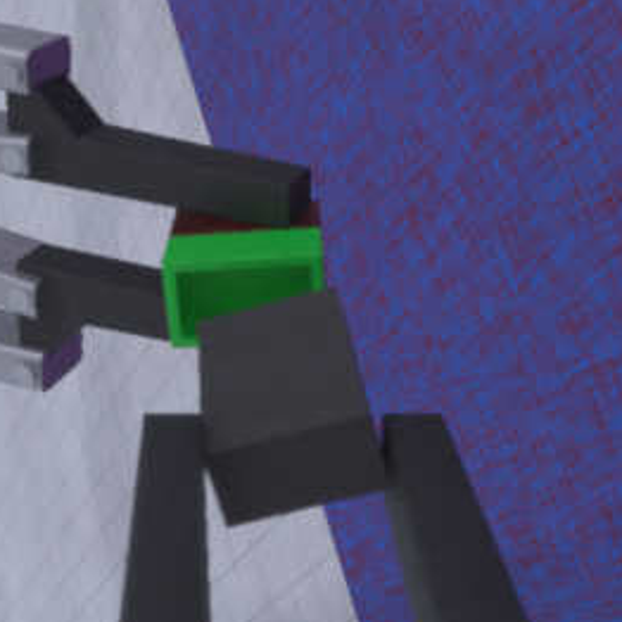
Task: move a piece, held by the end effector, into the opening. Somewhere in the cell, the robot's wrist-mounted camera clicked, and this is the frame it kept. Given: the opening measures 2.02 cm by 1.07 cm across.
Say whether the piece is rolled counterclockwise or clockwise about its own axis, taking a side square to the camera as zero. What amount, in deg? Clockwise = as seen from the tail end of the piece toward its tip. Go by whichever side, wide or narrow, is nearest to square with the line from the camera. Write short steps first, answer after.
Across its tip, its midline runs from (207, 353) to (344, 318)
Square to the camera, that would run from (205, 345) to (346, 326)
So it's rolled about 8° counterclockwise
Answer: 8 degrees counterclockwise
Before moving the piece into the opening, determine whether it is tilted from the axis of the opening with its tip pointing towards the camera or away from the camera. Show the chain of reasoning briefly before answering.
Tip at (275, 335)
30 mm back along its center line: (296, 469)
If it were straight, that would be at (271, 453)
The difference has a component of 14.4 px away from the camera
At about 7.68 px/mm, that's 14.4 / 7.68 = 1.9 mm
Its tail end leans asin(1.9 / 30) = 4° that way, so its tip points towards the camera
Answer: towards
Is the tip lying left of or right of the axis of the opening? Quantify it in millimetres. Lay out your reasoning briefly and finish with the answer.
Tip at (275, 335), opening at (245, 302)
Gap along the axis ≈ 8.7 mm
Pushed straight in, it lands at (276, 309)
Its miss has a component of 31.8 px right
Scale that way ≈ 6.77 px/mm
Offset = 31.8 / 6.77 = 4.7 mm
Answer: 4.7 mm right
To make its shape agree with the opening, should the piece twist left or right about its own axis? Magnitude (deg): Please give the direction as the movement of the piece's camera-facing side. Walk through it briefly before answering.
Across its tip, its midline runs from (207, 353) to (344, 318)
Matched to the opening, that would run from (205, 342) to (346, 329)
So it's rolled about 10° left
Answer: 10 degrees right
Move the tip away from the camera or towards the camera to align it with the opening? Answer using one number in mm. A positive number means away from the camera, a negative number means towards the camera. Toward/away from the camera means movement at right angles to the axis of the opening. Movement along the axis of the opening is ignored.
-0.6
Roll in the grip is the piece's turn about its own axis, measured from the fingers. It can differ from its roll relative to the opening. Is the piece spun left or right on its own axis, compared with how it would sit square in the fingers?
left
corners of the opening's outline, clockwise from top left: (174, 272), (310, 264), (316, 332), (181, 338)
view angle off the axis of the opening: 25 degrees
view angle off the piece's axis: 31 degrees
